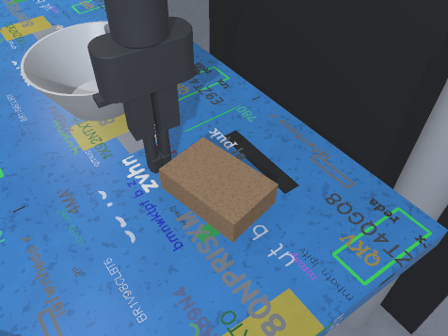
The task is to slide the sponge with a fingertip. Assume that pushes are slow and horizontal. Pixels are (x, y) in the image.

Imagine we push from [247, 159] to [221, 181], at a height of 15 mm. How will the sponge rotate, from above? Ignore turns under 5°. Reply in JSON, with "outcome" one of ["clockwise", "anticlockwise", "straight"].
{"outcome": "straight"}
